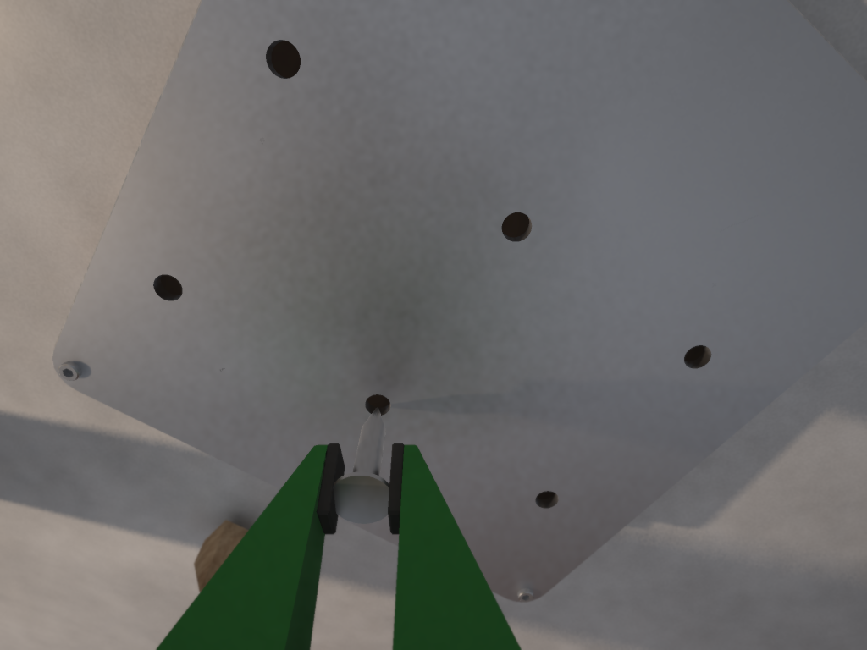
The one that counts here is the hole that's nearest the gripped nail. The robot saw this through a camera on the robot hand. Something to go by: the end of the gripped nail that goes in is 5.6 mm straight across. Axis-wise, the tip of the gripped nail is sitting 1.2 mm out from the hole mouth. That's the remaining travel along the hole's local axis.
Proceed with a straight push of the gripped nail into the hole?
Yes. It's lined up and straight, so push it straight in.
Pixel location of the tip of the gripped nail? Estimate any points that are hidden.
[377, 409]
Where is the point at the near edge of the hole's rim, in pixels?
[379, 394]
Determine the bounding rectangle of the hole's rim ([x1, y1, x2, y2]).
[365, 394, 390, 415]
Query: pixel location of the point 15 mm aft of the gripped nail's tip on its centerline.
[370, 449]
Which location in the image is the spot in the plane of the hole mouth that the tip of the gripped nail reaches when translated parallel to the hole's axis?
[377, 406]
